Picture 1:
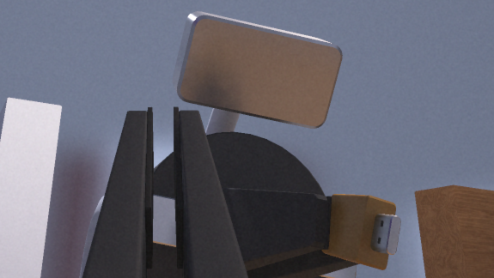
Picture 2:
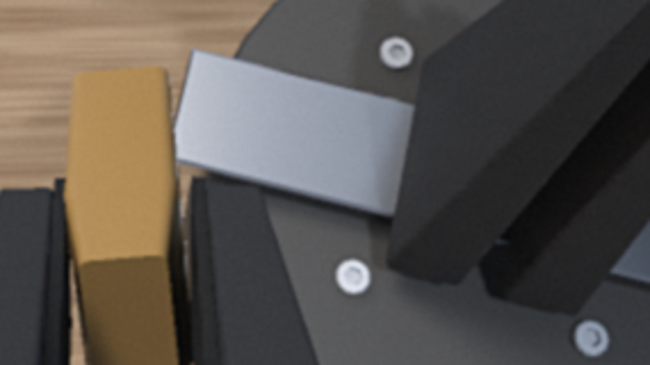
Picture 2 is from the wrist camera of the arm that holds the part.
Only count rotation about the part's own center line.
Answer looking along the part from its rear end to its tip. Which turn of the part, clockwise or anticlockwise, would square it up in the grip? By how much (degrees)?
clockwise, 5 degrees

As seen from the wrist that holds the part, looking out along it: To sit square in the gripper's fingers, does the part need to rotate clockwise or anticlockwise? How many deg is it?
clockwise, 5 degrees

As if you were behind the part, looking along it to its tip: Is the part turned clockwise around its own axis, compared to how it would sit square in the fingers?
no

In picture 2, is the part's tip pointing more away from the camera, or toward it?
away
